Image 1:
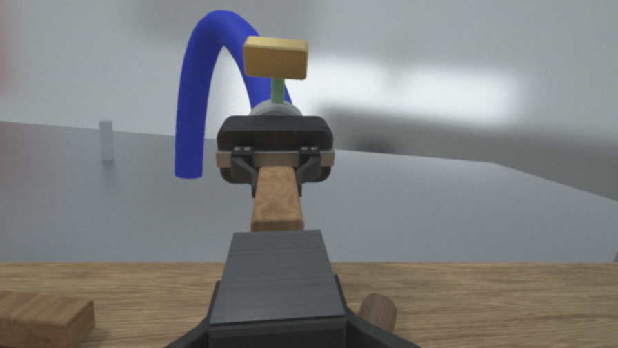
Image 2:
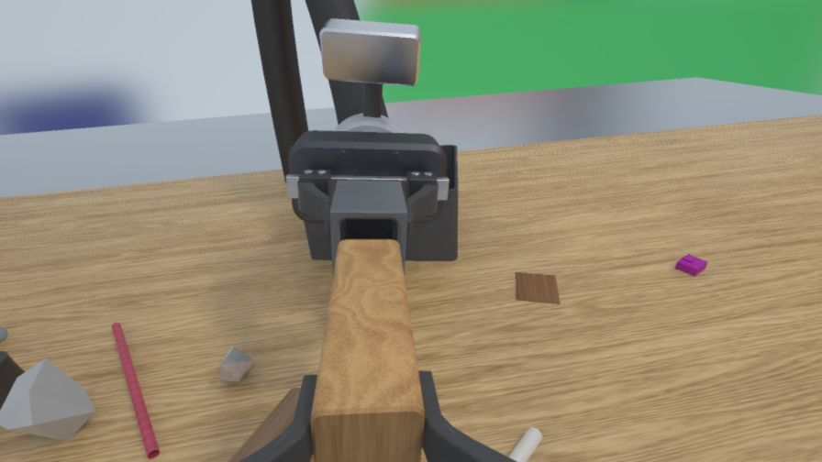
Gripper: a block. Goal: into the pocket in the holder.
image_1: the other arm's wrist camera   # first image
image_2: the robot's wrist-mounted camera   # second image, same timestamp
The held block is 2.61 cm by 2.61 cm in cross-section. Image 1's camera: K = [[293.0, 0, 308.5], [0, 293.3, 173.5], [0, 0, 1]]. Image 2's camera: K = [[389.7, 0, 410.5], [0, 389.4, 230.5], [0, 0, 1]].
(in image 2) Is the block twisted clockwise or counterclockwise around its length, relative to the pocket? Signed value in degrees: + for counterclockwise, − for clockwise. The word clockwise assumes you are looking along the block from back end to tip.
0
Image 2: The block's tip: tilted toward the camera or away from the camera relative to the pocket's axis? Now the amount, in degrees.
0°
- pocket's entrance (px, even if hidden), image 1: (278, 267)
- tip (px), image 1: (277, 243)
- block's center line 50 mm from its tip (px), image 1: (277, 202)
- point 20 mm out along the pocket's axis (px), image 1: (277, 242)
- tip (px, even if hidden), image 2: (368, 265)
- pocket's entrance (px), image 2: (369, 246)
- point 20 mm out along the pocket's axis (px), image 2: (368, 267)
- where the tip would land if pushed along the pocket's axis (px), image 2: (369, 246)
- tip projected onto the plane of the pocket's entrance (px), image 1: (278, 266)
